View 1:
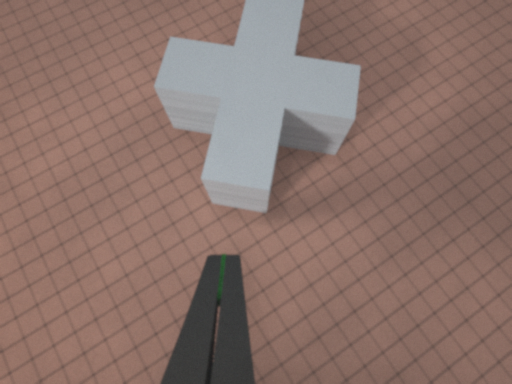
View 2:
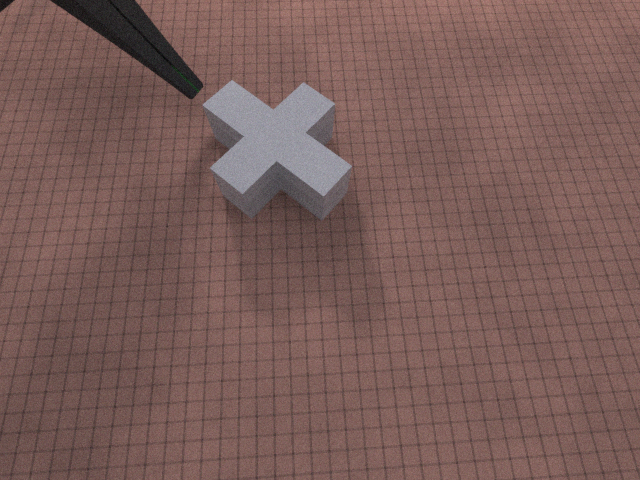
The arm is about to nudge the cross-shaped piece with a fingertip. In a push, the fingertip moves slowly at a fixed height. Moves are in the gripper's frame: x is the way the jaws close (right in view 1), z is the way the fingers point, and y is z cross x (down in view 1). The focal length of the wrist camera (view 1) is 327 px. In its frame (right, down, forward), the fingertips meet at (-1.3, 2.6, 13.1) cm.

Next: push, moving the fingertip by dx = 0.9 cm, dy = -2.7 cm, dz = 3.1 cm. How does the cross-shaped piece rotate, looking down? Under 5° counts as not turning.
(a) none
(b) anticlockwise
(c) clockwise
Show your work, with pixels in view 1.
The push goes from (224, 258) to (246, 162).
In view 1, it goes mostly up.
The center of mass is at (258, 99).
The push's line passes through the center of mass.
Pushing up, through the center of mass, slides it with almost no turn.
Answer: a

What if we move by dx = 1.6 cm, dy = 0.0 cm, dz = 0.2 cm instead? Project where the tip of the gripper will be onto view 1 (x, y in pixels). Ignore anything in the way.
(264, 253)

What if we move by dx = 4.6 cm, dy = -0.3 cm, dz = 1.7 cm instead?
(331, 224)

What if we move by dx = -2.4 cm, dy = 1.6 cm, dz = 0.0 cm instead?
(170, 287)
